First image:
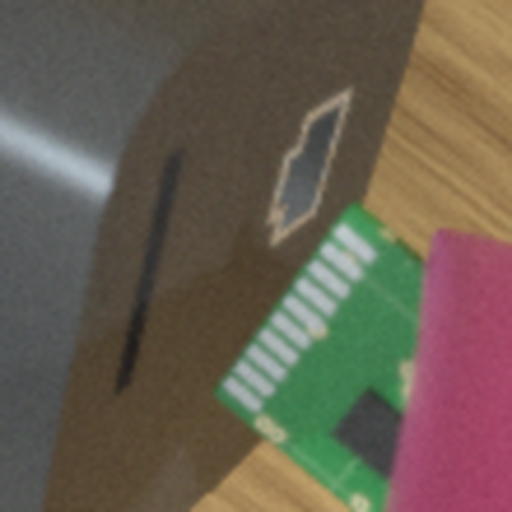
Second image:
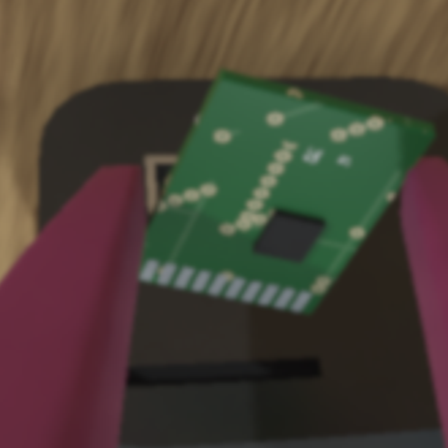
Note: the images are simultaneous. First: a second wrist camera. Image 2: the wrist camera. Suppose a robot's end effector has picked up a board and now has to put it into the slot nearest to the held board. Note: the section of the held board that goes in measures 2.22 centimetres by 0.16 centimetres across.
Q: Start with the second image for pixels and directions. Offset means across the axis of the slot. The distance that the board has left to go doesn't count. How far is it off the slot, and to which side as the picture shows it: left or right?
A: 2 mm to the left
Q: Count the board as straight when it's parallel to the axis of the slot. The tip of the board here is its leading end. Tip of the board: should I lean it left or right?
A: Right.
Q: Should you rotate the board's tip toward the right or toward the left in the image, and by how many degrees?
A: Toward the right, 15°
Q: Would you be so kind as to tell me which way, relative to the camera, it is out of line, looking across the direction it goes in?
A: Away from the camera
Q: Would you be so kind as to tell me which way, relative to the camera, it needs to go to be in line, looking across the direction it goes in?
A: Toward the camera
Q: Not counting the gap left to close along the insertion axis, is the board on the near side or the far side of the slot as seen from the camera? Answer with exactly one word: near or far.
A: far
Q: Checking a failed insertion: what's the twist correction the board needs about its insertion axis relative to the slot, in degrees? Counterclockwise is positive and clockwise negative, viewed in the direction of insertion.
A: 5°
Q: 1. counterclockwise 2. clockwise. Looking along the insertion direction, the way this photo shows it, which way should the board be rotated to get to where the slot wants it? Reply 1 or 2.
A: 1
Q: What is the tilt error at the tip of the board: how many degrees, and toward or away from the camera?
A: 4° toward the camera
